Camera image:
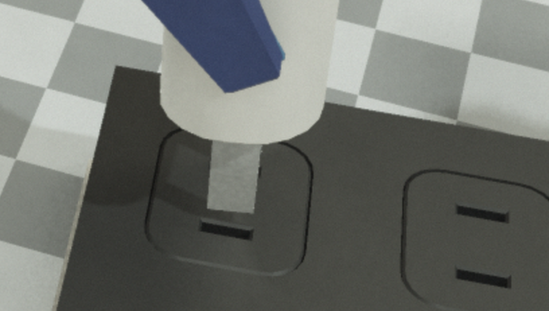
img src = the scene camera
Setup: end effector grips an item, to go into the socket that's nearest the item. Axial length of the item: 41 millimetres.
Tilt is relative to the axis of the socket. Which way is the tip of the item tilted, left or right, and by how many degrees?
Right, 6 degrees
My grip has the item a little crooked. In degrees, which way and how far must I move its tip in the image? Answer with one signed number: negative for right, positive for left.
6°
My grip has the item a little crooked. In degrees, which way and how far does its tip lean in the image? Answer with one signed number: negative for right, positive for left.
-6°
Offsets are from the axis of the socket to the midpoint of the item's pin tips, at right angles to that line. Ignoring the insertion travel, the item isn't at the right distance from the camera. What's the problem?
It's too far from the camera.
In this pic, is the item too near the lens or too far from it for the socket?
Too far
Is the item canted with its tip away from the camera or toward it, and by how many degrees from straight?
Tip toward the camera, 2°
